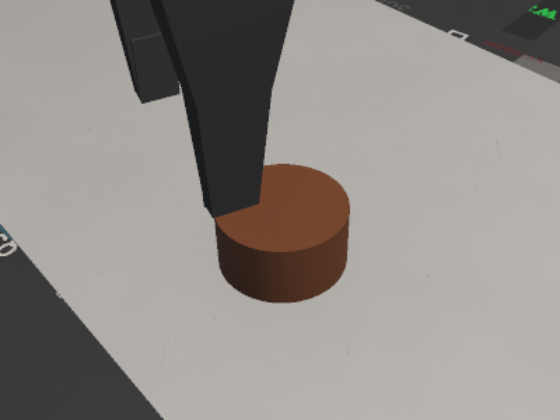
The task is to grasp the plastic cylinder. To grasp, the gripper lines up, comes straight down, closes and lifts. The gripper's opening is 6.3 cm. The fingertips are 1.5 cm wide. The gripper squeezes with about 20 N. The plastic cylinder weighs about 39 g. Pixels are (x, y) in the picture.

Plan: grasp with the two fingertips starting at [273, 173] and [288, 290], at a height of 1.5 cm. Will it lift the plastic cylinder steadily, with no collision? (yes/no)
yes
